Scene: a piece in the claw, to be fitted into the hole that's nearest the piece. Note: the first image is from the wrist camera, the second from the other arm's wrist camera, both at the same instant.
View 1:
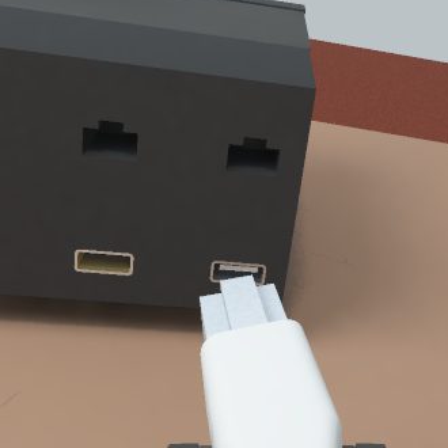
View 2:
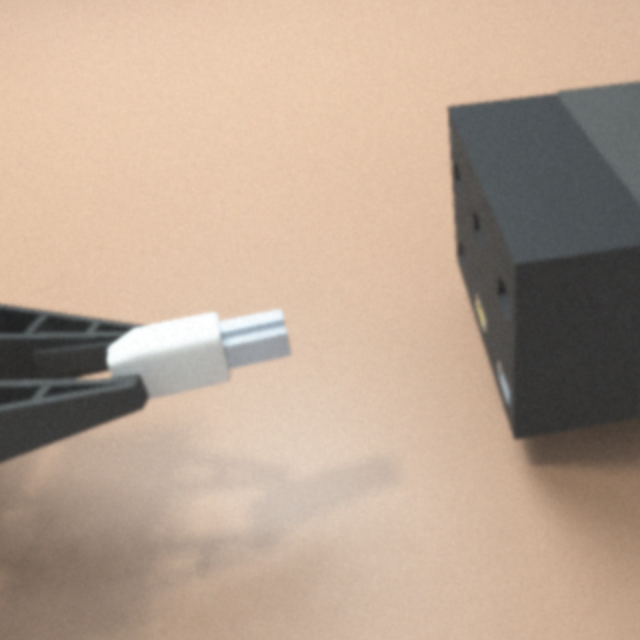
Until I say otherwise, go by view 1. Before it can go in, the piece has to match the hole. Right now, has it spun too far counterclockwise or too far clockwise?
counterclockwise

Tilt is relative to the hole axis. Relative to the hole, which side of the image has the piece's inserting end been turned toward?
Left

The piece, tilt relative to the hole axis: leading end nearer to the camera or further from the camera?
further

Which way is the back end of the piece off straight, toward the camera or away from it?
Toward the camera, by 4.1°.
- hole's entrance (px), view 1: (252, 160)
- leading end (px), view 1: (238, 307)
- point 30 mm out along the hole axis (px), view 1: (247, 222)
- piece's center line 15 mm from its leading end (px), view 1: (254, 367)
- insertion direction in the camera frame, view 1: [-0.12, -0.35, 0.93]
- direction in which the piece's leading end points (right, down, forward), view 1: [-0.31, -0.30, 0.90]
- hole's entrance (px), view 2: (503, 298)
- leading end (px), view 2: (286, 333)
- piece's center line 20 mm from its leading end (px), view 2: (203, 351)
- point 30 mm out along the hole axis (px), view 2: (388, 316)
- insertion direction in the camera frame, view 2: [0.98, -0.15, 0.12]
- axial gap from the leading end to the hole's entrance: 56 mm
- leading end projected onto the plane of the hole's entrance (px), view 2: (502, 299)
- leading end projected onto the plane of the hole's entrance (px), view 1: (250, 162)

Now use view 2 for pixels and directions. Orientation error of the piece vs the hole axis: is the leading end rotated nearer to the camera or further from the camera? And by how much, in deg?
11.2° further
